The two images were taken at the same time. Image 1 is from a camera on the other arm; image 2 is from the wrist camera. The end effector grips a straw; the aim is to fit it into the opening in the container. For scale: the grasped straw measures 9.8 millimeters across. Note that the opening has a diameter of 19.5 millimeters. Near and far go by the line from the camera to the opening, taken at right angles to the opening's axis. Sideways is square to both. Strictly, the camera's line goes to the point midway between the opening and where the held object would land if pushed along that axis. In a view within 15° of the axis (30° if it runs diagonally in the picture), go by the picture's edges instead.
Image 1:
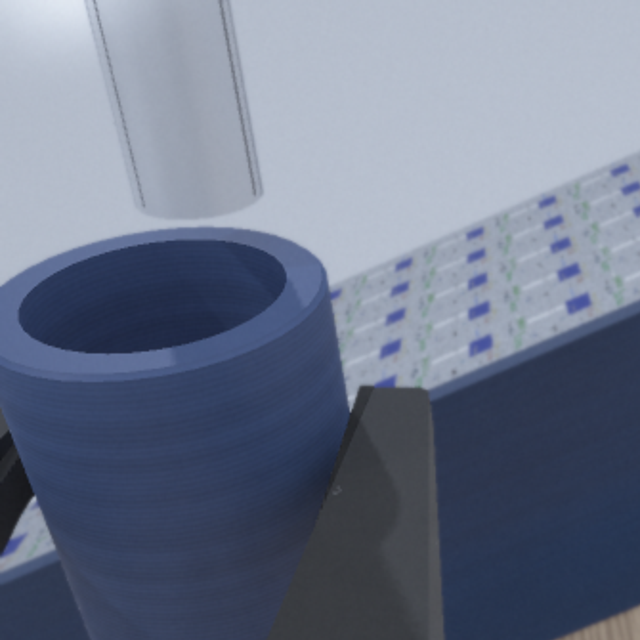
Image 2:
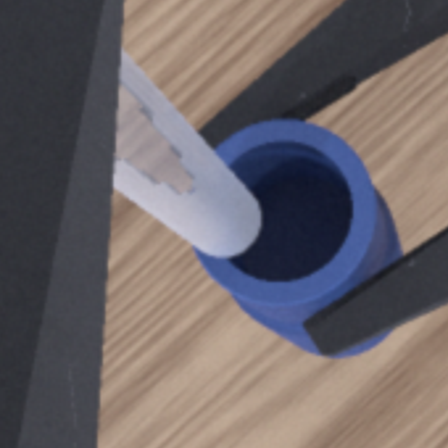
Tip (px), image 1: (199, 196)
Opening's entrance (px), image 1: (156, 291)
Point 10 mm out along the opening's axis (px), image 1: (122, 164)
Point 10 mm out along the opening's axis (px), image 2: (273, 199)
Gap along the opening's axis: 5 mm
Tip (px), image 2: (224, 220)
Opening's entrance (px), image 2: (281, 210)

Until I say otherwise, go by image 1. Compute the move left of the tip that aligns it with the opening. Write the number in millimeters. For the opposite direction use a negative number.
5

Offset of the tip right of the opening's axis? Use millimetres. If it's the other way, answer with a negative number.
5
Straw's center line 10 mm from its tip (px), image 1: (172, 67)

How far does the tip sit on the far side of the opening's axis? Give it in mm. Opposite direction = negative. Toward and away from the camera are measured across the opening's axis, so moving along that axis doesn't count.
5

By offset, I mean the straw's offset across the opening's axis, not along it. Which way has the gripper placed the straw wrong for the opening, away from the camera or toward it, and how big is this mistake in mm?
Away from the camera, 5 mm.

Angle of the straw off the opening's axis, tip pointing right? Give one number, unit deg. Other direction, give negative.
-1
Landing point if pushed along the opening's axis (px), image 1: (212, 253)
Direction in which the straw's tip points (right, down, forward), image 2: [-0.03, 0.28, 0.96]
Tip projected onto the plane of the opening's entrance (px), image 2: (229, 225)

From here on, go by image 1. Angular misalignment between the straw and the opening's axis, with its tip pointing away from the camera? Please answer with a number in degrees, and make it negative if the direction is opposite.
0

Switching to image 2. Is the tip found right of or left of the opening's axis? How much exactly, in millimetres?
Left, 7 mm
